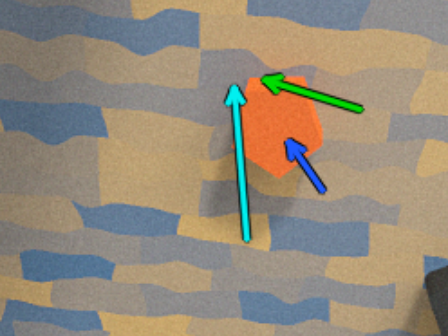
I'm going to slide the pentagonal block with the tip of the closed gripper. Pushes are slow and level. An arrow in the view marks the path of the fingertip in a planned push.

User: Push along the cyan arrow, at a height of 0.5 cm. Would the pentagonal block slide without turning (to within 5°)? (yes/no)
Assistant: no
